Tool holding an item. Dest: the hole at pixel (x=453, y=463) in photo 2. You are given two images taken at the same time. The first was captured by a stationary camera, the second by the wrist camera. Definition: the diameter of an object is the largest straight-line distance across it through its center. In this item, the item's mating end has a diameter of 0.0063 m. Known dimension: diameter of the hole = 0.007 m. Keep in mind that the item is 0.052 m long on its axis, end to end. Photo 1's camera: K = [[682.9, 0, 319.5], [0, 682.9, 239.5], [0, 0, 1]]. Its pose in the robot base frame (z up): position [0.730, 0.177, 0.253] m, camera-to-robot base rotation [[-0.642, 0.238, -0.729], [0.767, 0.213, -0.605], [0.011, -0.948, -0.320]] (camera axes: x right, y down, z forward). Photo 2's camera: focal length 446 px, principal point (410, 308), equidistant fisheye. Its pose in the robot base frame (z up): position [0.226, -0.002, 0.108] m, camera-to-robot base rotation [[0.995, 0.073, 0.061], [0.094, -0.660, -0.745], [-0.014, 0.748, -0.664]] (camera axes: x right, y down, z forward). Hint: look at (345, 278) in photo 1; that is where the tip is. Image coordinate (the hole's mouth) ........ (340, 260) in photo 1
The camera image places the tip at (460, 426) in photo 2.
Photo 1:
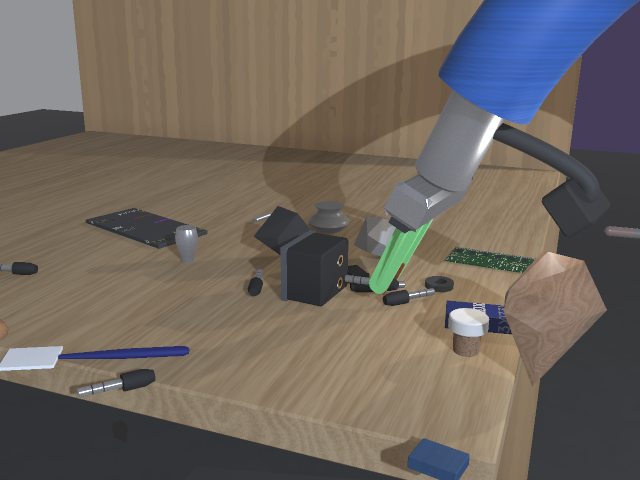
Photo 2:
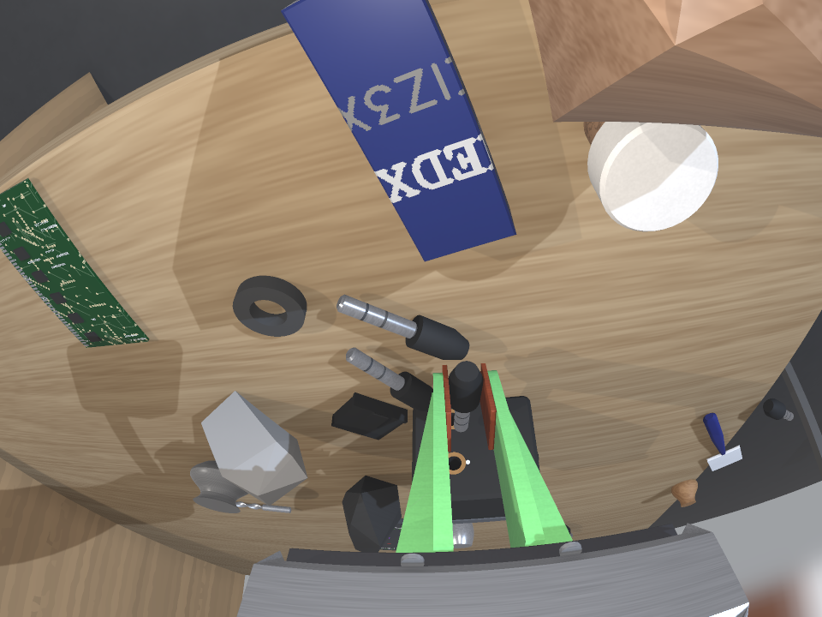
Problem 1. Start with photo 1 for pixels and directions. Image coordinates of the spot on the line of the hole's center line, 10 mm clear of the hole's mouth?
(350, 262)

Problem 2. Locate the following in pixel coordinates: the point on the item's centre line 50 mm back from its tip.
(394, 284)

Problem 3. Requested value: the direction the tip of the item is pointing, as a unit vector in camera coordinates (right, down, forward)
[-0.85, -0.09, 0.52]

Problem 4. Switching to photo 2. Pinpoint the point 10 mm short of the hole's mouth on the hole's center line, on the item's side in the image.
(452, 454)

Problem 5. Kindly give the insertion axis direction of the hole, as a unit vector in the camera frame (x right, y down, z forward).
[0.14, 0.66, 0.74]

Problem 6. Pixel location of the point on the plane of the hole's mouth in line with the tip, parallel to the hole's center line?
(461, 433)

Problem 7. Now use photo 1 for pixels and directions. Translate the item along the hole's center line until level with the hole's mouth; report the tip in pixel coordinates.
(338, 276)

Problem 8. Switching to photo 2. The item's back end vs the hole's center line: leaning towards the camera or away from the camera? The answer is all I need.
towards

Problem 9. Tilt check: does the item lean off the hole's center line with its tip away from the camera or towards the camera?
away

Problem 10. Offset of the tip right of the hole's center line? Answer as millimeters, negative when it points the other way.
+5.3

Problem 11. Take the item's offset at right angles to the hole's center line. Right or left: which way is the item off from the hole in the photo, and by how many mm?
Right, 5.3 mm

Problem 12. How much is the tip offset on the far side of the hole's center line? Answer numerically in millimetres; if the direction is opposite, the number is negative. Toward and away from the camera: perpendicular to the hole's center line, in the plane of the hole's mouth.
+14.3

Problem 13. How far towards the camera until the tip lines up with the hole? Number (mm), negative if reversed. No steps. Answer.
+14.3

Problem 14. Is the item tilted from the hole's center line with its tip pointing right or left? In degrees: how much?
left, 4.4°

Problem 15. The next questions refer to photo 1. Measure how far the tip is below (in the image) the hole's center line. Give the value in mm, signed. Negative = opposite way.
+15.2
